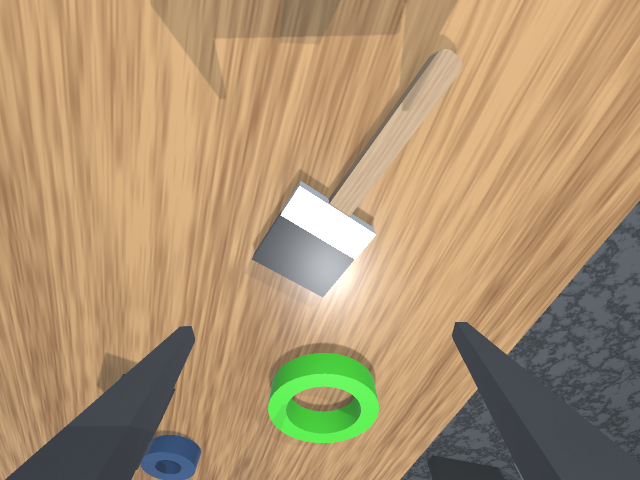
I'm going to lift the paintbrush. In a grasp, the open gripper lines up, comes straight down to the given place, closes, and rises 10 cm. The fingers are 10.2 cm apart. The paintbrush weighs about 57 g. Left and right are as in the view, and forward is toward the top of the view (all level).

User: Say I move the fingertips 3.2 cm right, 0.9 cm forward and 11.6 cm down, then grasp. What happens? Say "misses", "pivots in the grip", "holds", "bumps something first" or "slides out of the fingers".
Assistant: bumps something first

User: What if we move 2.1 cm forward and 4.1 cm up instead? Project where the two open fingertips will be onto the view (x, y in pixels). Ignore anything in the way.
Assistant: (106, 393) and (546, 387)

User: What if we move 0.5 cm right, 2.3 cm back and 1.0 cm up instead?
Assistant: (208, 395) and (465, 392)

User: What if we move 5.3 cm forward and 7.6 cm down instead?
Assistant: (228, 157) and (415, 154)

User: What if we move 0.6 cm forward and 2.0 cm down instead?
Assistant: (208, 289) and (436, 285)

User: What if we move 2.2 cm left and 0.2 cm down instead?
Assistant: (140, 329) and (396, 325)

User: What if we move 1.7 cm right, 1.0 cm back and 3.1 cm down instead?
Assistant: (255, 302) and (457, 299)

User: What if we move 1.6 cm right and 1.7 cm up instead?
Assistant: (221, 368) and (521, 364)

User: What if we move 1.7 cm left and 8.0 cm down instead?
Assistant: (216, 240) and (375, 237)
